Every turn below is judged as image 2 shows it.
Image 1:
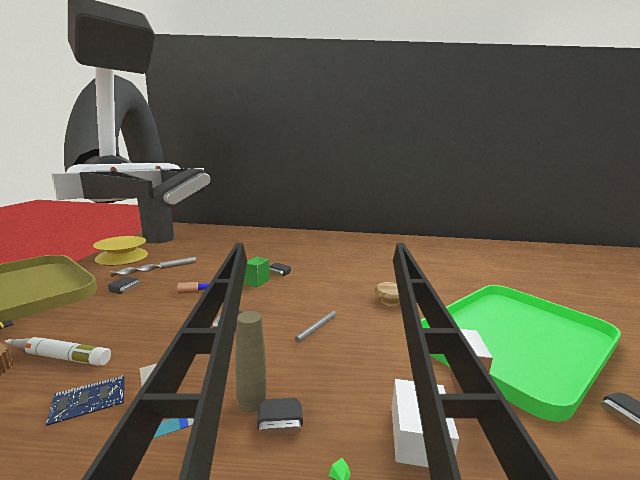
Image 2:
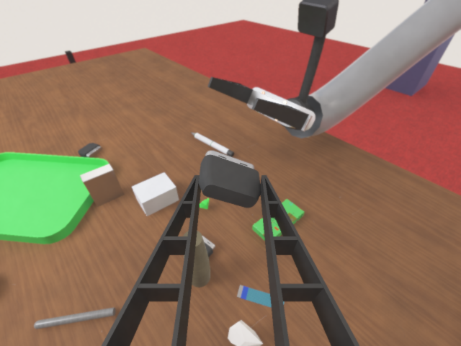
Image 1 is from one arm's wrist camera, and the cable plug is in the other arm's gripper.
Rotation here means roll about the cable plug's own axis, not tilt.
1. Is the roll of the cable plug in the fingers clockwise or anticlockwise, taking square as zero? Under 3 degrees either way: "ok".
Clockwise
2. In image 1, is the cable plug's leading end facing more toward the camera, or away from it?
Toward
